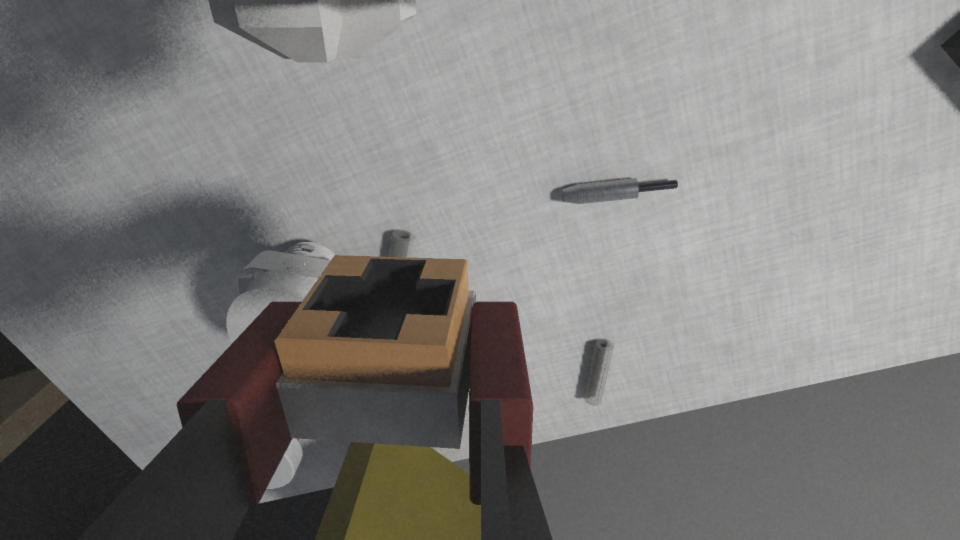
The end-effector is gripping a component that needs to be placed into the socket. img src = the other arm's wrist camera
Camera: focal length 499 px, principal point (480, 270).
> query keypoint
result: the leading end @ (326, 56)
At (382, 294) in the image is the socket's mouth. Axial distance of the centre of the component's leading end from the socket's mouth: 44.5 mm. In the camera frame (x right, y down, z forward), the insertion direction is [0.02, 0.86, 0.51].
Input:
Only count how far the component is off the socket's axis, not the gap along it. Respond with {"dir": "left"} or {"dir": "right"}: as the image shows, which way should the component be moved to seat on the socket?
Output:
{"dir": "right"}
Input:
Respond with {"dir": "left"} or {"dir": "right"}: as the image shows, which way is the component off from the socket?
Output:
{"dir": "left"}
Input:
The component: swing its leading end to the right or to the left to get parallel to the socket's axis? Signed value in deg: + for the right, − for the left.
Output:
0
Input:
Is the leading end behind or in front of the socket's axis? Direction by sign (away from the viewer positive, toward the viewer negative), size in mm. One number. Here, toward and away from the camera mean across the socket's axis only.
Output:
-4.2
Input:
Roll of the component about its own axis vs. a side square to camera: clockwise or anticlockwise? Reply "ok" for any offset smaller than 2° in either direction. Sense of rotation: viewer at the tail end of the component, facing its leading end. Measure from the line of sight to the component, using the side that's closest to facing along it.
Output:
Clockwise
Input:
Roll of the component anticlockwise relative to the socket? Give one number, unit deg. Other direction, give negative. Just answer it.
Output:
0
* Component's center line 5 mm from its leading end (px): (319, 17)
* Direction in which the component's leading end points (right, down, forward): [0.02, 0.86, 0.52]
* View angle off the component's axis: 83°
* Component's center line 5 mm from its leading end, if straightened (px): (319, 17)
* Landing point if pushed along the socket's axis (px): (366, 308)
